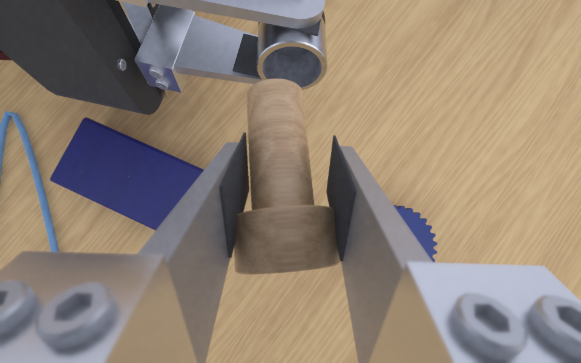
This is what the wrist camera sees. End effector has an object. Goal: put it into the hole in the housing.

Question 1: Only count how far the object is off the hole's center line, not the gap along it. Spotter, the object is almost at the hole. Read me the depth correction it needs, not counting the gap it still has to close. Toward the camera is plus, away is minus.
-8.7 mm

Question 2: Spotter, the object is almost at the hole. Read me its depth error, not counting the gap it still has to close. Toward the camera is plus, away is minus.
+8.7 mm

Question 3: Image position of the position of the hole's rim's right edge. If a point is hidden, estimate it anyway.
[321, 70]

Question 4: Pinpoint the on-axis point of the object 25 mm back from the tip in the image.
[279, 163]

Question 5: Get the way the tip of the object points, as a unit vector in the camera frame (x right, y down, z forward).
[-0.08, -0.97, 0.24]

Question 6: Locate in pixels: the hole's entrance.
[291, 69]

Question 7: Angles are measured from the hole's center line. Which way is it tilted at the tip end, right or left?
left

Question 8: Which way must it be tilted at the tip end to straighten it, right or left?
right

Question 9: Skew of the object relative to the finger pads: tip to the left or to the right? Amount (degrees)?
left, 6°

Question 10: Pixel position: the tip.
[274, 96]

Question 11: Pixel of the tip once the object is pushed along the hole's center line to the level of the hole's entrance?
[275, 53]

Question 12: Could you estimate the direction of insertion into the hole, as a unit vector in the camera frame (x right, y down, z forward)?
[0.00, -0.95, 0.30]

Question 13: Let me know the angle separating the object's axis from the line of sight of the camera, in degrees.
58°

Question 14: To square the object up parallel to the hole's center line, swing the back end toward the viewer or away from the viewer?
toward

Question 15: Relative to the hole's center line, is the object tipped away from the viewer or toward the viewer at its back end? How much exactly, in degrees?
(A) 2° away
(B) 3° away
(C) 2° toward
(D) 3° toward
B

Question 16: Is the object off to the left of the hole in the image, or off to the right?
It's off to the left.

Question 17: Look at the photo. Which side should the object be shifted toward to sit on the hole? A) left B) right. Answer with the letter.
B

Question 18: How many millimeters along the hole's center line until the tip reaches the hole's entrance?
18.8 mm

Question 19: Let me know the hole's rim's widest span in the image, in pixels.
59 px

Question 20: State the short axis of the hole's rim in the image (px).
42 px

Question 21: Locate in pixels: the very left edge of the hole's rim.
[262, 69]

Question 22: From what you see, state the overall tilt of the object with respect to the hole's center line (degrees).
6°
